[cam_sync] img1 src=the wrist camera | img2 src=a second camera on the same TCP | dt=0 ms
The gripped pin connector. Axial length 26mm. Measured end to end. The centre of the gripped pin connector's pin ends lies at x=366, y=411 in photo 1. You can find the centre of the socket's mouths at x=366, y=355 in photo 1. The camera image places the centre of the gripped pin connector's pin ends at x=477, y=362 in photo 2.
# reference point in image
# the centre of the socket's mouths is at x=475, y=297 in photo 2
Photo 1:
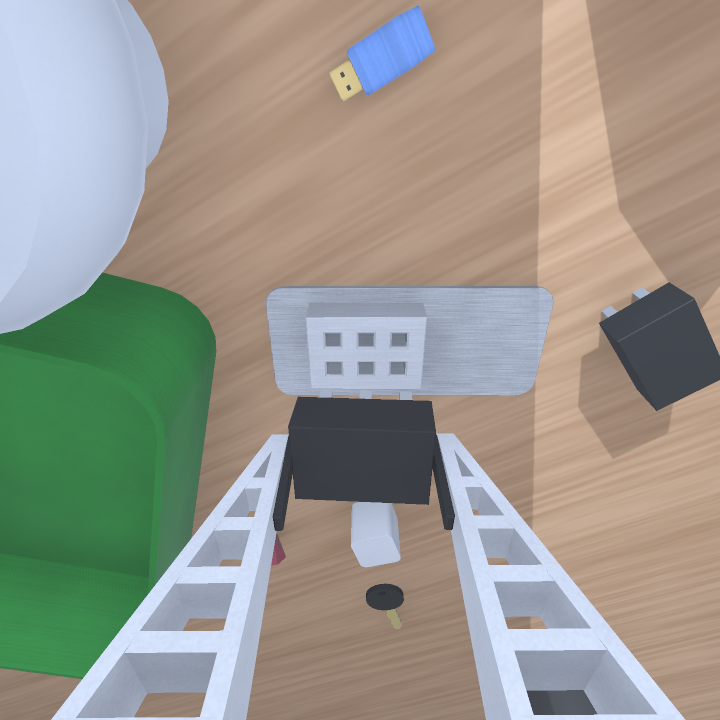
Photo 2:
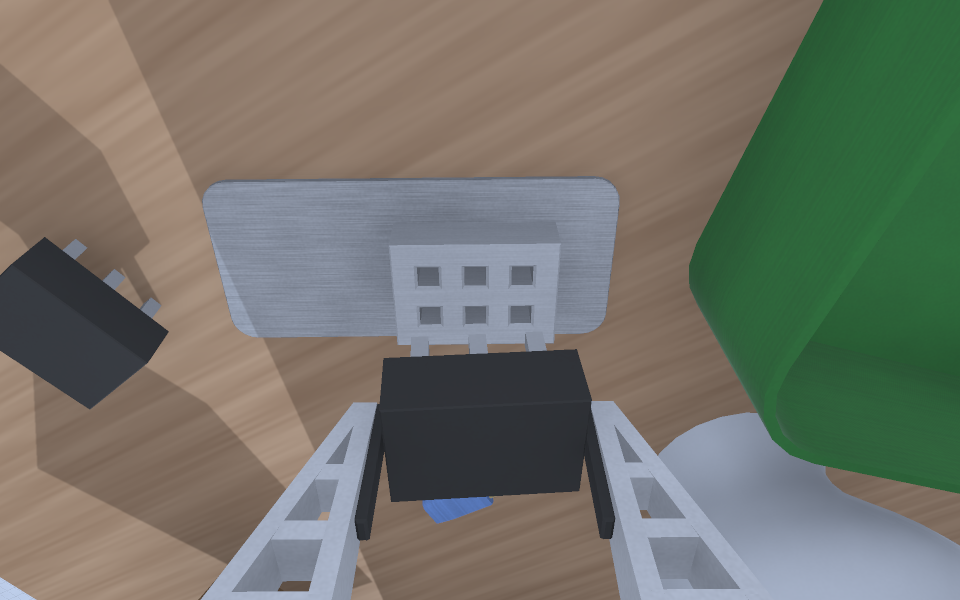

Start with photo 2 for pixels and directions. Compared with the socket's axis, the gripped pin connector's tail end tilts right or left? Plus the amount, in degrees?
3 degrees right
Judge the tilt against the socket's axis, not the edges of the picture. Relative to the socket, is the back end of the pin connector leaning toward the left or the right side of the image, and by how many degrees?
Toward the right side, 3 degrees
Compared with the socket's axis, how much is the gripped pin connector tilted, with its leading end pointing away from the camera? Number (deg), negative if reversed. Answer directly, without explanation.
-3
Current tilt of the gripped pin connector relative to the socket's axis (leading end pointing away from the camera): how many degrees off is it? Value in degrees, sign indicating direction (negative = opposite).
-3
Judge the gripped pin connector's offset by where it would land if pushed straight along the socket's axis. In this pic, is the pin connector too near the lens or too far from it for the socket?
Too near
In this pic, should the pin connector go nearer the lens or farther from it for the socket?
Farther
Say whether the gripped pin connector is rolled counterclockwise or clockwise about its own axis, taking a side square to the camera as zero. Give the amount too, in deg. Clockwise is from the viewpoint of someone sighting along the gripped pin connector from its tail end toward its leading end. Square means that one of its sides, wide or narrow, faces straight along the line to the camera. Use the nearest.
4 degrees clockwise
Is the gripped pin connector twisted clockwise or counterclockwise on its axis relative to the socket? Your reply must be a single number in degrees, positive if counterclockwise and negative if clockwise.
0
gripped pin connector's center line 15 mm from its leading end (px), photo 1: x=363, y=441
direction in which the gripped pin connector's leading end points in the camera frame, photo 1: [0.06, -0.48, 0.88]
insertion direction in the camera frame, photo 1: [0.01, -0.52, 0.86]
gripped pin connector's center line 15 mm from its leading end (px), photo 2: x=482, y=412
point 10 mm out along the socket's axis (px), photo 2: x=475, y=319
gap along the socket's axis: 30.1 mm
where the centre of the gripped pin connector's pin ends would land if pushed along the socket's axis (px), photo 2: x=475, y=289
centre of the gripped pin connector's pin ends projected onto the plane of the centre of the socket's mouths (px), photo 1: x=365, y=361
